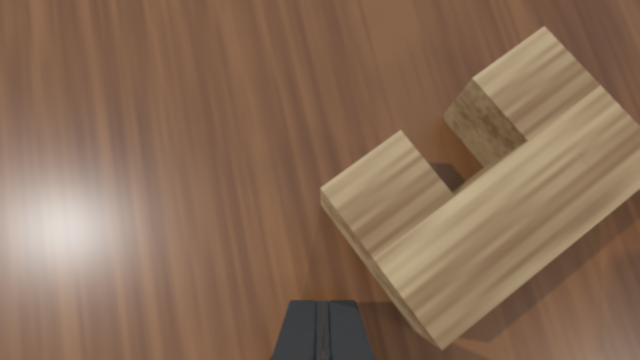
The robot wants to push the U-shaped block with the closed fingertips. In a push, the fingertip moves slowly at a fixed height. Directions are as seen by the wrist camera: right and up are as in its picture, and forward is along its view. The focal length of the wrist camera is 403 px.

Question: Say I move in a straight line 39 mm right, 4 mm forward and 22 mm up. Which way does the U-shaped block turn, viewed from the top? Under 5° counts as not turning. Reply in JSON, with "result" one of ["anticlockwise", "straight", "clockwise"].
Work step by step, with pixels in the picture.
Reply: The push goes from (322, 325) to (451, 248).
In the picture, it goes mostly right.
The center of mass is at (481, 191).
The push's line passes below the center of mass.
Pushing right, below the center of mass, turns it counterclockwise.
Answer: {"result": "anticlockwise"}
